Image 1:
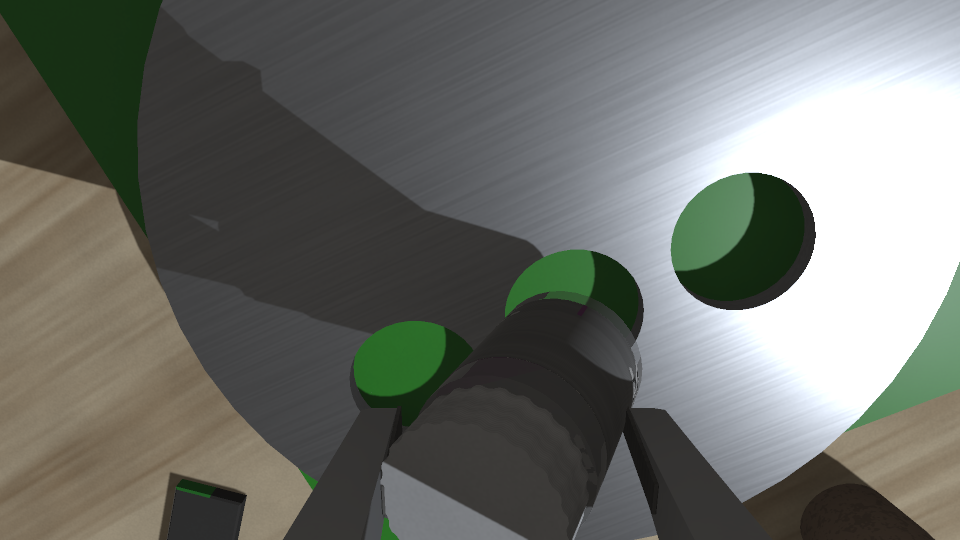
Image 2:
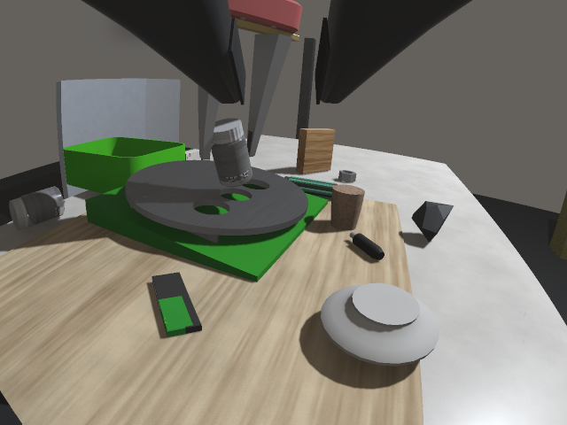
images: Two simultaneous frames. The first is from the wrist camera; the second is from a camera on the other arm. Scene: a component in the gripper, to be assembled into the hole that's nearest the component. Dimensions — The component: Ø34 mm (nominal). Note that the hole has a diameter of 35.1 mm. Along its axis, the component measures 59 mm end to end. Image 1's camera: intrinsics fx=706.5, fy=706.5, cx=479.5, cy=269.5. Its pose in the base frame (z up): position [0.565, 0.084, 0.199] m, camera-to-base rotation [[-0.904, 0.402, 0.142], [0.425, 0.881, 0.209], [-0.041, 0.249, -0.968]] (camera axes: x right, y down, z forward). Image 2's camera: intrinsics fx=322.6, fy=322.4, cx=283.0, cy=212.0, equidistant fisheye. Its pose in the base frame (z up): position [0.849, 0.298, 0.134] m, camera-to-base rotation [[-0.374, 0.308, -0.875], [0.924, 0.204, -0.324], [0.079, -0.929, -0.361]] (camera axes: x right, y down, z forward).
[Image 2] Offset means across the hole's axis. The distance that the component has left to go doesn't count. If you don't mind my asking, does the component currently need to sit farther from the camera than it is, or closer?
farther
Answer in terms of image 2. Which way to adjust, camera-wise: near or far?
Far.
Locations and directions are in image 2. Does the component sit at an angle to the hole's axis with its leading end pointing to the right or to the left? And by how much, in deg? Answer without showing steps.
17.6 deg right
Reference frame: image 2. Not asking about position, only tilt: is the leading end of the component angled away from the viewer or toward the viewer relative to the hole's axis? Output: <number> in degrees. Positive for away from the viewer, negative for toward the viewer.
13.4
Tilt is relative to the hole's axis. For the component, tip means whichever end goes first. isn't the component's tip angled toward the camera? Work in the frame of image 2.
no
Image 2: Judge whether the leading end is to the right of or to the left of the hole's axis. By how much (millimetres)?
1.0 mm left
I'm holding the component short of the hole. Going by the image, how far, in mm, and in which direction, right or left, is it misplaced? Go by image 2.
1.0 mm, left
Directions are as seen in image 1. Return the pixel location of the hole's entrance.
(574, 315)
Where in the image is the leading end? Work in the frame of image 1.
(568, 358)
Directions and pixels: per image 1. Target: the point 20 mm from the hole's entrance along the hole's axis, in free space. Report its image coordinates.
(585, 350)
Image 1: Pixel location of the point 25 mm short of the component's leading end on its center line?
(535, 410)
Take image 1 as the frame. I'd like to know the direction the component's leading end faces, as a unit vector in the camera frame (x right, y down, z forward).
[0.37, -0.30, 0.88]
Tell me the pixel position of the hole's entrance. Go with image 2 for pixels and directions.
(235, 194)
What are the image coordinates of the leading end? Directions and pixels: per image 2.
(236, 178)
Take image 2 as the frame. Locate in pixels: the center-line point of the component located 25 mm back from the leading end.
(231, 156)
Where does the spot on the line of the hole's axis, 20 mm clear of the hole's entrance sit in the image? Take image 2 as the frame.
(237, 175)
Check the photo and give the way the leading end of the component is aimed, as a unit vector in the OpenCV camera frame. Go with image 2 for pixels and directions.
[0.12, 0.78, 0.61]
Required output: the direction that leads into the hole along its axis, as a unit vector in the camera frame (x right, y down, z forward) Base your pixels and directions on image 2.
[-0.17, 0.91, 0.39]
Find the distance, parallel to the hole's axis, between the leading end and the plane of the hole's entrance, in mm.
18.1 mm
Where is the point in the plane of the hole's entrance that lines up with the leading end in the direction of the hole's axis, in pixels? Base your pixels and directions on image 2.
(234, 195)
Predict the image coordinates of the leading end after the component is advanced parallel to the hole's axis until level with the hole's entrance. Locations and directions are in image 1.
(560, 325)
